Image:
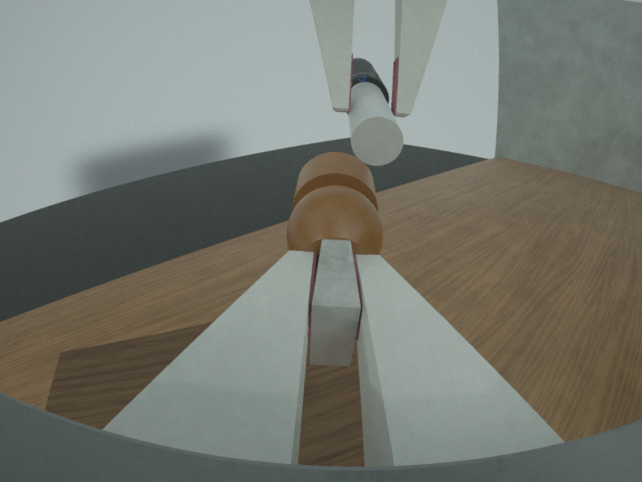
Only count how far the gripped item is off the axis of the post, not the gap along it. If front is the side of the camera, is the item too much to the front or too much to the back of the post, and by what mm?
Too much to the back, 14.8 mm.
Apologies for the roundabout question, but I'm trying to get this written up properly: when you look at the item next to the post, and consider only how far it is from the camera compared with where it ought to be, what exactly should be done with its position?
Move it closer to the camera
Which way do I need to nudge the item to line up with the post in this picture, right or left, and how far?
Right, 17.5 mm
